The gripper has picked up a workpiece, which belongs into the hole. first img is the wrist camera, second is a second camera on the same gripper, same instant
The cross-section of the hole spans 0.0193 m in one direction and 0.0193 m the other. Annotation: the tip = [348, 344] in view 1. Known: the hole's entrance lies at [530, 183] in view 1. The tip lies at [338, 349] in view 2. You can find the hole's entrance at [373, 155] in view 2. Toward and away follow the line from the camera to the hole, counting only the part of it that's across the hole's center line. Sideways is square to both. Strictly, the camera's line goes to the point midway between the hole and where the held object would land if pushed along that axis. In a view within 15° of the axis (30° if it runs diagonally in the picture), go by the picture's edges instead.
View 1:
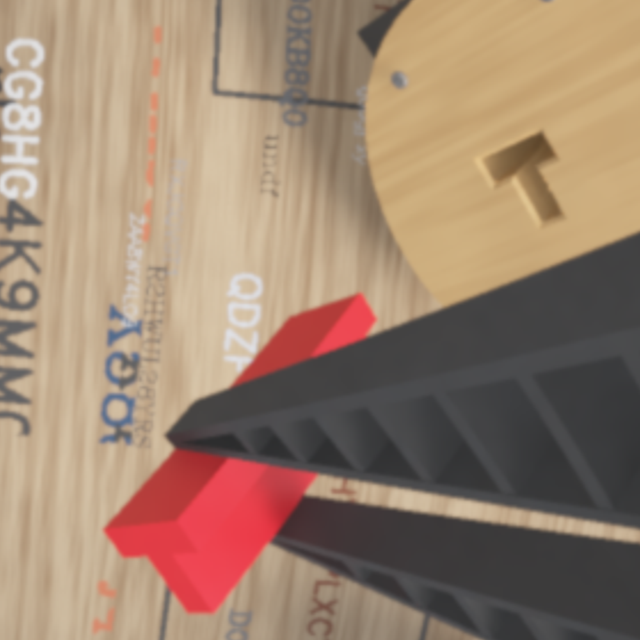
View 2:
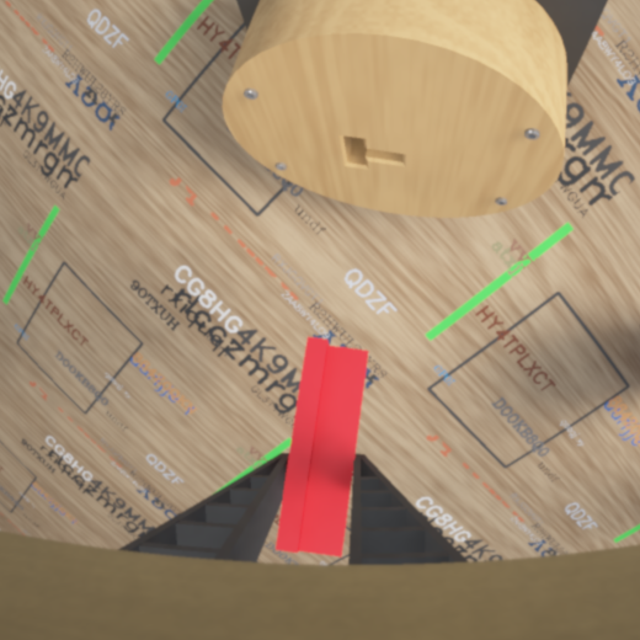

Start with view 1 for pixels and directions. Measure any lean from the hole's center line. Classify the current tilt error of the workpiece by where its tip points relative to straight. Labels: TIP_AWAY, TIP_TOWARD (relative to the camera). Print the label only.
TIP_AWAY
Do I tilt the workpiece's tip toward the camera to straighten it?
Yes.
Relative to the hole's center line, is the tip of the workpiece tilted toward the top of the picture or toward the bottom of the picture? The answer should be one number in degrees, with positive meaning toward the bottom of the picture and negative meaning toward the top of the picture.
-6
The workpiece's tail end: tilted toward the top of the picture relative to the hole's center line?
no
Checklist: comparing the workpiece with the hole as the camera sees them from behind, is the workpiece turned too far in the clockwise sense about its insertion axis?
Yes
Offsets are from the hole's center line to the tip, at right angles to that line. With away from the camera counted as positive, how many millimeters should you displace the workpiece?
-11.6 mm
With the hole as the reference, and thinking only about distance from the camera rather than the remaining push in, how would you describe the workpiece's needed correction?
Closer to the camera
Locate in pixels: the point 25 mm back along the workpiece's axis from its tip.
[289, 422]
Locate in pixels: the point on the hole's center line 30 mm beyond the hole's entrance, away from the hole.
[471, 246]
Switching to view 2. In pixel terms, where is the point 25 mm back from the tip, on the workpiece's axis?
[327, 426]
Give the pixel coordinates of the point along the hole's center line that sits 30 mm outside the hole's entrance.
[355, 239]
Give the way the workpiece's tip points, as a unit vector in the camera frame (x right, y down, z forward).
[0.13, -0.94, 0.31]
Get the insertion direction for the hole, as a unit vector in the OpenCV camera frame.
[0.19, -0.97, 0.16]
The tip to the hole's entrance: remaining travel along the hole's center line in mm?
63.0 mm
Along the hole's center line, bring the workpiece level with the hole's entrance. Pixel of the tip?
[374, 172]
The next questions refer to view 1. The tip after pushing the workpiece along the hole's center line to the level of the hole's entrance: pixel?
[492, 200]
